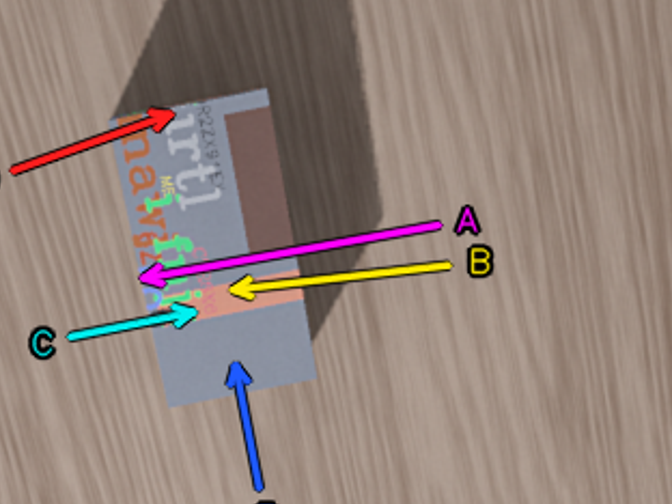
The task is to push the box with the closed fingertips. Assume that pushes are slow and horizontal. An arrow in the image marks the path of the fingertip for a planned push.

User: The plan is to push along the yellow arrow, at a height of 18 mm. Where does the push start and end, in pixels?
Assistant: From [448, 265] to [233, 289]

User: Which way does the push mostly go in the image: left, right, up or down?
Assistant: left

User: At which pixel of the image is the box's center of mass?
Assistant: [213, 246]

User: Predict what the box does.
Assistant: It slides, and turns clockwise by about 25° (seen from above).
